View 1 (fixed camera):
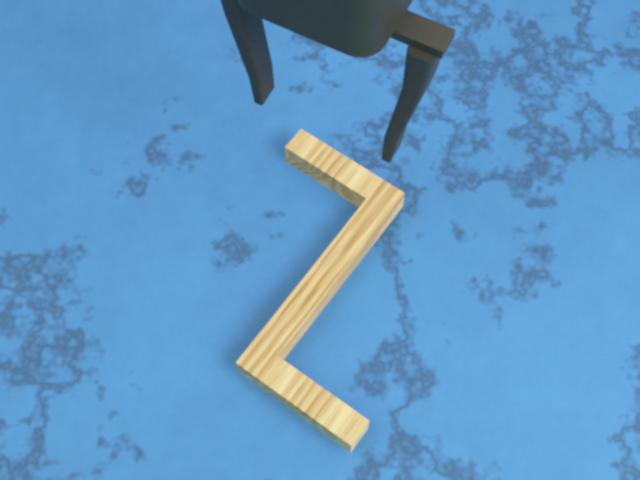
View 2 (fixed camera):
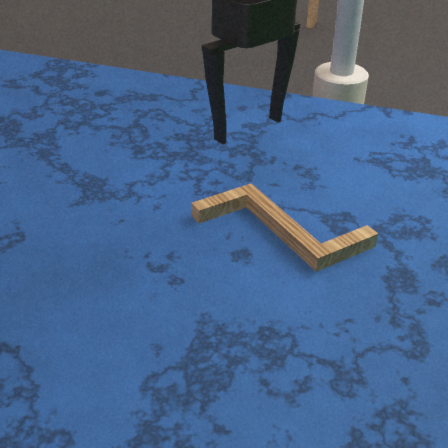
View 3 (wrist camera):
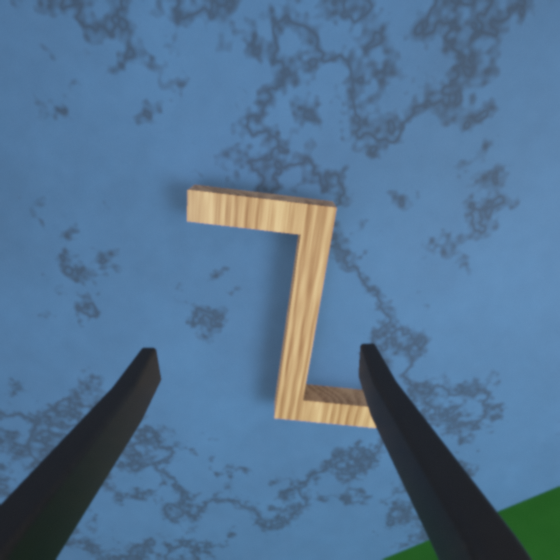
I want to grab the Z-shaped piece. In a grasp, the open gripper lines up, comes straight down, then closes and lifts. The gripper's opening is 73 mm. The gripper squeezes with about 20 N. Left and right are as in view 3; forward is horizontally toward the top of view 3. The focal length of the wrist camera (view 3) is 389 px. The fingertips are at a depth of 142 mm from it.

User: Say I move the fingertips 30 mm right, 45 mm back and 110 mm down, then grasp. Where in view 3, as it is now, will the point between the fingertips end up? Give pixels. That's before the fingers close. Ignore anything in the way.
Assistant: [313, 324]

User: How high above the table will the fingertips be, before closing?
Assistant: 12 mm

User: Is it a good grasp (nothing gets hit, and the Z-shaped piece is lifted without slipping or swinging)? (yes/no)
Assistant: yes
